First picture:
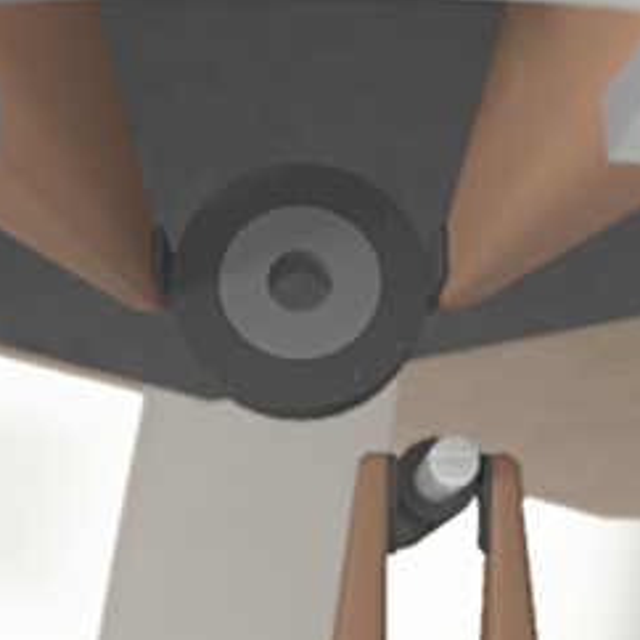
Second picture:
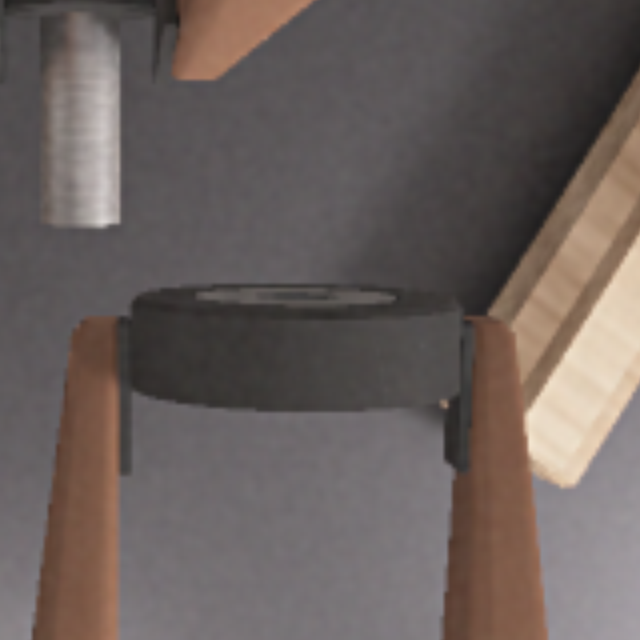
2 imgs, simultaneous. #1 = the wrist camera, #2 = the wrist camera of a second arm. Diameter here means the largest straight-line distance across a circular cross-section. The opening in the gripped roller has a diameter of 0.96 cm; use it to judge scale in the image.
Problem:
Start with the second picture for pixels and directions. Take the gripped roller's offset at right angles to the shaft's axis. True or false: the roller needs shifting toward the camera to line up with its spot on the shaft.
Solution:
True

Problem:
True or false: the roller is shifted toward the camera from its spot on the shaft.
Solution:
False

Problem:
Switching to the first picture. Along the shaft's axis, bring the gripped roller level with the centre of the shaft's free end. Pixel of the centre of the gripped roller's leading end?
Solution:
(299, 319)

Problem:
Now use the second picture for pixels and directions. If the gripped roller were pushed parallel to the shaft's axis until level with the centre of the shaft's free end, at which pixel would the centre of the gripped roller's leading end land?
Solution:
(297, 216)

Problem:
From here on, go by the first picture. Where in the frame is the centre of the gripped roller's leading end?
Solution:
(299, 302)

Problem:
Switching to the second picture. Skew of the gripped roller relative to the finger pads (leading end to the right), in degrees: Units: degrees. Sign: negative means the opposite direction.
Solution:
0

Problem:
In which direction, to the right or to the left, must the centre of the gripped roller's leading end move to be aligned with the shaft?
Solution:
left

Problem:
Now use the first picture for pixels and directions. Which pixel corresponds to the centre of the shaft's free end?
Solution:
(453, 461)

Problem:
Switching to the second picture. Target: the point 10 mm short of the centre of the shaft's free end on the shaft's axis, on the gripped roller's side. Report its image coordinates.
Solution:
(80, 325)

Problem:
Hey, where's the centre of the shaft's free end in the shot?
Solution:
(80, 223)

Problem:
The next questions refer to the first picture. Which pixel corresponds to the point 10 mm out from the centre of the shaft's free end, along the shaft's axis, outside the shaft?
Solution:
(463, 450)

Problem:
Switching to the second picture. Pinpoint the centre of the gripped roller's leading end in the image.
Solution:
(296, 296)

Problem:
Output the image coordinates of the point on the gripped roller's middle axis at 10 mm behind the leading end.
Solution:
(295, 383)

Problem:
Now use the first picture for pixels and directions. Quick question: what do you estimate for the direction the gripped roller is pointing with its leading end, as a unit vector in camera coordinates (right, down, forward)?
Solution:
[-0.01, 0.14, 0.99]

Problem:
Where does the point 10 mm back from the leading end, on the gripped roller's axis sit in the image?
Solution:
(300, 281)

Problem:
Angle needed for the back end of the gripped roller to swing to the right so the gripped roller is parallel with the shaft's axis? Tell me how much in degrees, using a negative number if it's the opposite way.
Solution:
0

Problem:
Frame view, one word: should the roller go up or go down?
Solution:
down

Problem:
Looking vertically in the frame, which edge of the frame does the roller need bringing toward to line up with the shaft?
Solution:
The bottom edge
